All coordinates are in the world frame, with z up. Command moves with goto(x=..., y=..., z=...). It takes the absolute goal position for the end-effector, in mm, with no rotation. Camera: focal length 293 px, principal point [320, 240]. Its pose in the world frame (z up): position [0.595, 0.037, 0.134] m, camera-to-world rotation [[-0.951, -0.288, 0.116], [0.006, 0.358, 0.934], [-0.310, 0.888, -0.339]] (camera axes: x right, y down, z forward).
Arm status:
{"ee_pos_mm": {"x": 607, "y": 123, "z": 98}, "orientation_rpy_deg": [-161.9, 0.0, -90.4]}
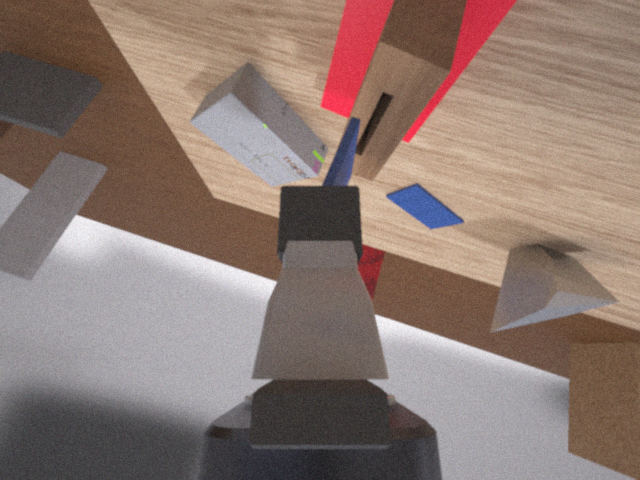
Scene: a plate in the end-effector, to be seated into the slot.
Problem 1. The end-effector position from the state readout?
{"x": 607, "y": 123, "z": 98}
